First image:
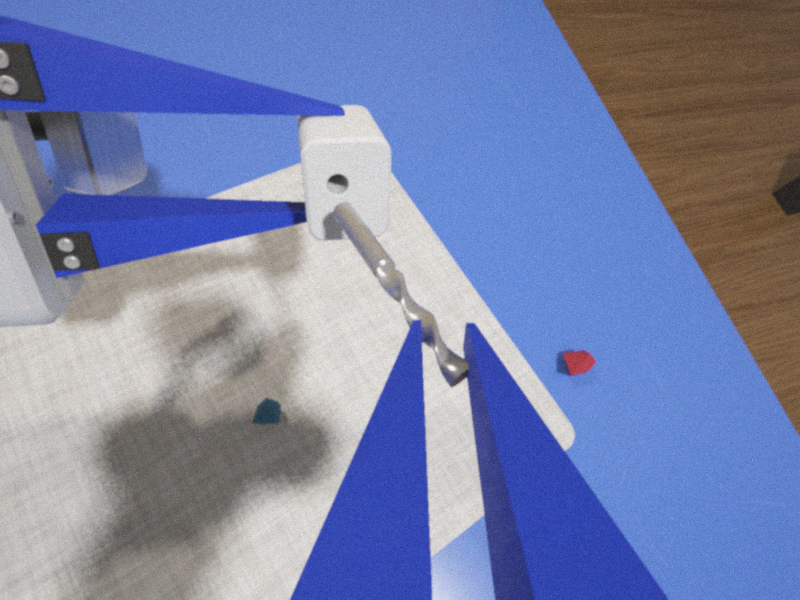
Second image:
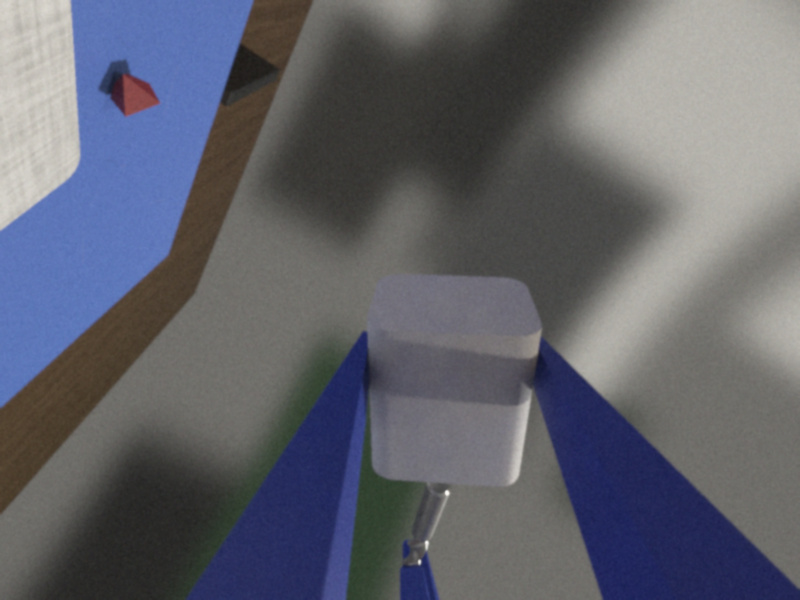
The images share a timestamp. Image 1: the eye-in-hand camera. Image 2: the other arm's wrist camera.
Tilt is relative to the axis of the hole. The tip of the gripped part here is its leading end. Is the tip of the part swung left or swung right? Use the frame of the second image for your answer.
It's swung right.
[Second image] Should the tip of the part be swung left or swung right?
It should be swung left.
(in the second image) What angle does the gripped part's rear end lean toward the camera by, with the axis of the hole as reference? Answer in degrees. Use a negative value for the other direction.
-15
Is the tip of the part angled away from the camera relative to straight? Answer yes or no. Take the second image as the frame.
no
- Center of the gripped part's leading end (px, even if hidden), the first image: [342, 210]
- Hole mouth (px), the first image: [337, 184]
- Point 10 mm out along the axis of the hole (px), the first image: [340, 195]
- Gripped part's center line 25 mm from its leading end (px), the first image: [369, 248]
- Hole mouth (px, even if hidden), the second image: [456, 453]
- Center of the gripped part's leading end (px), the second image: [439, 483]
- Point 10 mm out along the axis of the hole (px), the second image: [454, 477]
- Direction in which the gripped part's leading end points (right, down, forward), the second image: [0.12, -0.74, -0.66]
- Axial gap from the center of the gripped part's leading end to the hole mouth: 12.9 mm
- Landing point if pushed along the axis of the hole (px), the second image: [441, 452]
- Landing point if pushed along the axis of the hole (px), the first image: [338, 196]
